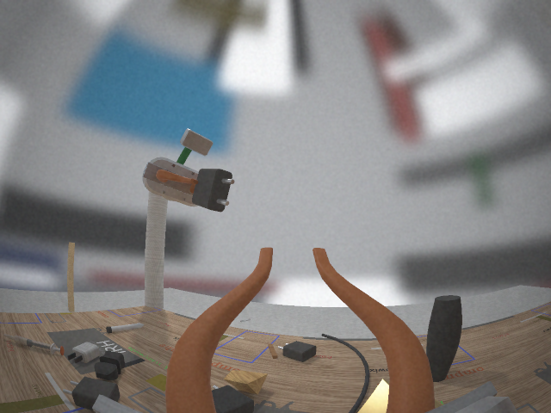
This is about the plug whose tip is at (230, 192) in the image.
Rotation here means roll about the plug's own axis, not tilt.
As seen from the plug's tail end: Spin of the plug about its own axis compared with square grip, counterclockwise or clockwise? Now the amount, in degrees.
6° clockwise
